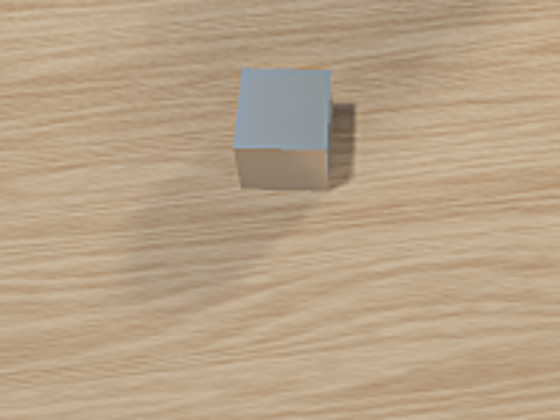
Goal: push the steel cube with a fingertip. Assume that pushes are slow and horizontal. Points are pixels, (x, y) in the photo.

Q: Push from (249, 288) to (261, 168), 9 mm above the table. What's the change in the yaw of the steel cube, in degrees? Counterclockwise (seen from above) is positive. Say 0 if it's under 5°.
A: -11
